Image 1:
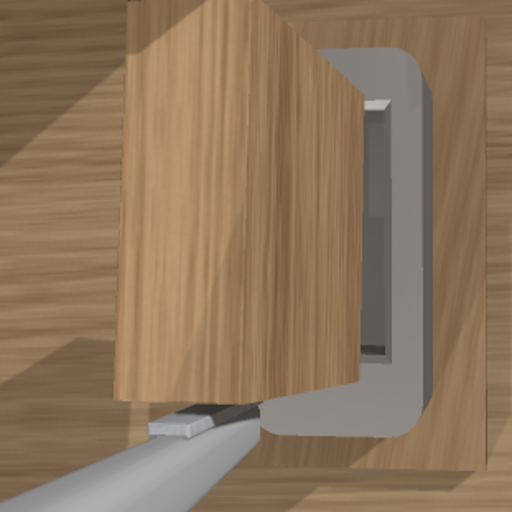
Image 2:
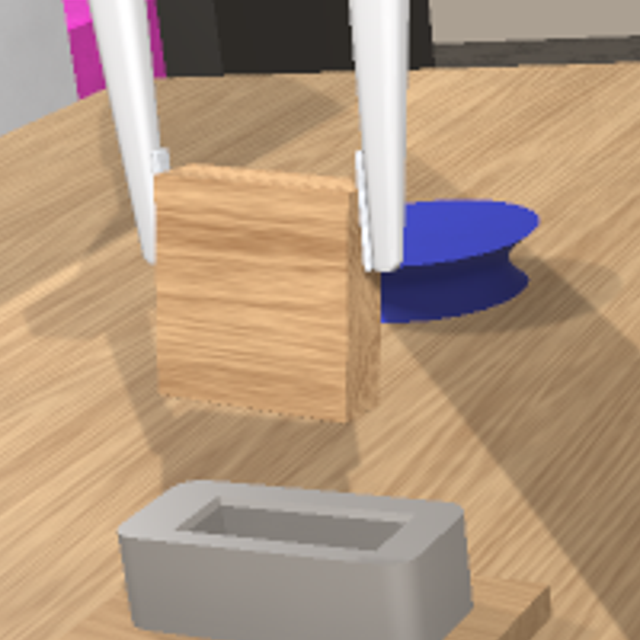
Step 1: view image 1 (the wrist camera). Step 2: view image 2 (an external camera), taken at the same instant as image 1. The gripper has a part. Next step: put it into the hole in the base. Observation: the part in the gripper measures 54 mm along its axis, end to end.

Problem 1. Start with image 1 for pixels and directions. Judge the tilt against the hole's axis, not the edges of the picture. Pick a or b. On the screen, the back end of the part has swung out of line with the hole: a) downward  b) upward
b
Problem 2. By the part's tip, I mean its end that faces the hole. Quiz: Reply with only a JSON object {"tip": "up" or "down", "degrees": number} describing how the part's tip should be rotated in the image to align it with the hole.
{"tip": "up", "degrees": 5}
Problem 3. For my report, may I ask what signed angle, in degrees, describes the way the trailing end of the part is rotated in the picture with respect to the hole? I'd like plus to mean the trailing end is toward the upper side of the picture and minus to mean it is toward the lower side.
+5°
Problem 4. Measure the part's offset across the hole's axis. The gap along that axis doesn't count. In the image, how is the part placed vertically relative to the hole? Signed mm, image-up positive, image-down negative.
-1.7 mm
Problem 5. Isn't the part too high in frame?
No
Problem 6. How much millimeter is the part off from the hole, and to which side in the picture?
1.8 mm to the right
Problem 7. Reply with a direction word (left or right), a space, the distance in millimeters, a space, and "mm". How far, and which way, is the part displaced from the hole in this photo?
right 1.8 mm
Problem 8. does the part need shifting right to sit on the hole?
no
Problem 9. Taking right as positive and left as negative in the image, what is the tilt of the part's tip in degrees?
6°
